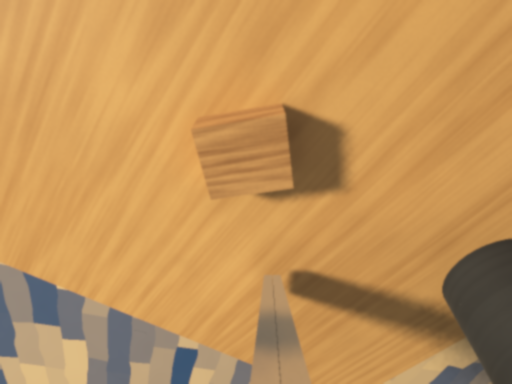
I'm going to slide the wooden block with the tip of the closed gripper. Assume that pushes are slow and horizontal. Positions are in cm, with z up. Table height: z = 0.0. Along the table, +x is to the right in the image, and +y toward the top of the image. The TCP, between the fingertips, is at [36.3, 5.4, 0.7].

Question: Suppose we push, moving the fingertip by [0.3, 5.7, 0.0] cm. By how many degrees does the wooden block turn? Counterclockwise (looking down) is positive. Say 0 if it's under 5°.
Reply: 35

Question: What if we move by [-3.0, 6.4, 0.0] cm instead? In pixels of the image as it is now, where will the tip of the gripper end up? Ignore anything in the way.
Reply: [180, 145]

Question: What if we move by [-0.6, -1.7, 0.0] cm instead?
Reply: [256, 311]
